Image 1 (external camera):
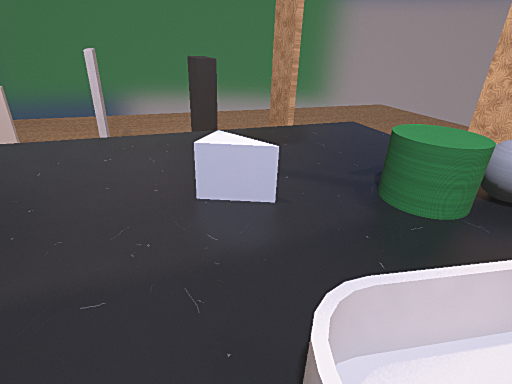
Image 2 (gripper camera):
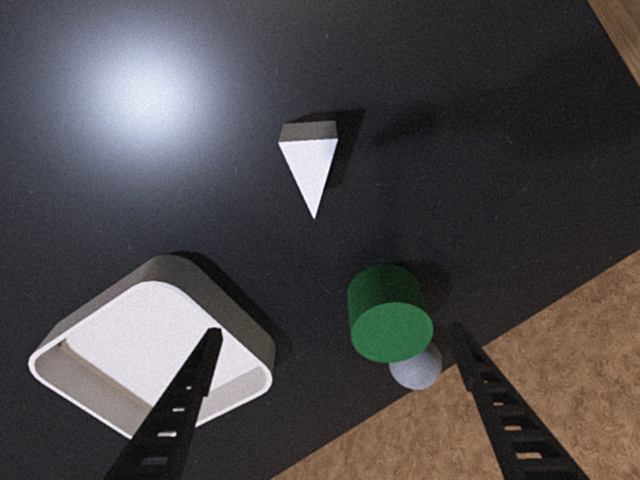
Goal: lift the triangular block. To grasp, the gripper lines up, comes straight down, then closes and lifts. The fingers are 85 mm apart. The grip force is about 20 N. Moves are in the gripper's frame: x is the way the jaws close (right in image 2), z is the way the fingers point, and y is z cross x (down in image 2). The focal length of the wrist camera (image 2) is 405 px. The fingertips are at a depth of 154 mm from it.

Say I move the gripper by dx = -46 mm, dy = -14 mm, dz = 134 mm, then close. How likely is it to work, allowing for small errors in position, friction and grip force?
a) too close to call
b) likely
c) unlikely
a

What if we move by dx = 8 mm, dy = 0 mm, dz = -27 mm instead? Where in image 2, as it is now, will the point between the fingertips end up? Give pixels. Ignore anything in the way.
[360, 390]

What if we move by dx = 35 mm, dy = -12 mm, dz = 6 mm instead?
[427, 295]

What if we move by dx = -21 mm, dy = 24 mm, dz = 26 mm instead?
[286, 330]
